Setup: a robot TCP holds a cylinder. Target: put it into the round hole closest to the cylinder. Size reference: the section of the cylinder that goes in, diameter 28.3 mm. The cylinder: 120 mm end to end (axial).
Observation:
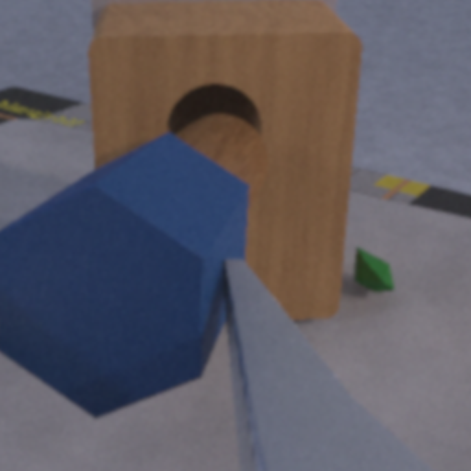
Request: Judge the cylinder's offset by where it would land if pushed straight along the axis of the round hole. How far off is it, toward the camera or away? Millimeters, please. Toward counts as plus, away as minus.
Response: -5.1 mm
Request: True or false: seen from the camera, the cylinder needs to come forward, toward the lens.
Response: True
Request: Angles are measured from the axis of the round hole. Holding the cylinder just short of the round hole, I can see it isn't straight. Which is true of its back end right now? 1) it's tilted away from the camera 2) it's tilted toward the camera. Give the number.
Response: 2
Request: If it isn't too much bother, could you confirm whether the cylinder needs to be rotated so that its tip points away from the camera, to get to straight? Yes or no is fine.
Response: No
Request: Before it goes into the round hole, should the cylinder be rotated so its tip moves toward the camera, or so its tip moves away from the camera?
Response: It should be rotated so its tip moves toward the camera.
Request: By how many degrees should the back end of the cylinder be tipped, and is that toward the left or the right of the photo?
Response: 11°, toward the right.
